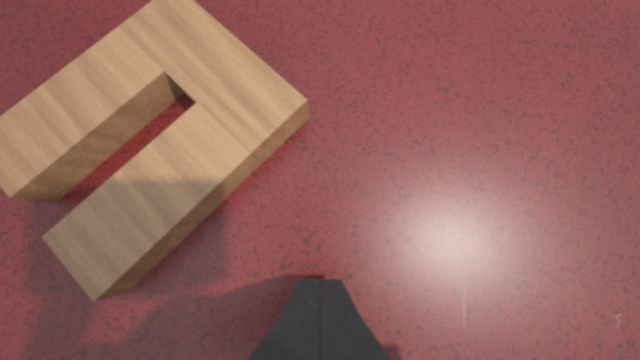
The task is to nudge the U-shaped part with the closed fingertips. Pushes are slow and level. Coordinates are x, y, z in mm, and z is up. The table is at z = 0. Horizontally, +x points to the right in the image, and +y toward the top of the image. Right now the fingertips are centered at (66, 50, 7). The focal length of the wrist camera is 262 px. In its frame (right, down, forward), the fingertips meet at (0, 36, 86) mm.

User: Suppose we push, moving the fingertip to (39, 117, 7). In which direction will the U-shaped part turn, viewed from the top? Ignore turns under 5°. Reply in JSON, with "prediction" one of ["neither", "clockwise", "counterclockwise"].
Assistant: {"prediction": "counterclockwise"}
